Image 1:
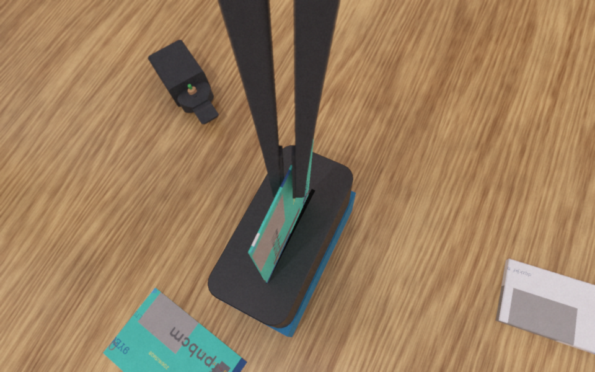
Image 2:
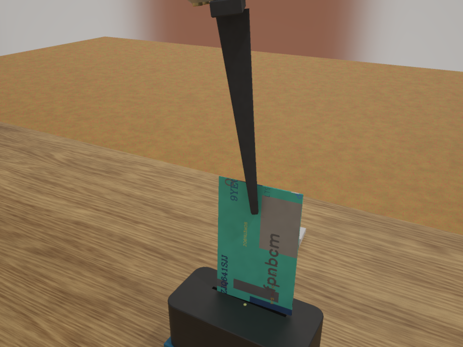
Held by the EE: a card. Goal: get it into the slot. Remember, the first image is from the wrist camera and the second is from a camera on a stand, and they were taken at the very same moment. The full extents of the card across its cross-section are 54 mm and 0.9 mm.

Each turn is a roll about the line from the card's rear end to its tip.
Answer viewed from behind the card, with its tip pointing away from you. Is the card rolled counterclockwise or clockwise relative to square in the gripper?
clockwise

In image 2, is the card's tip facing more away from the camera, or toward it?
away

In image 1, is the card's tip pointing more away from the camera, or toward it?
away
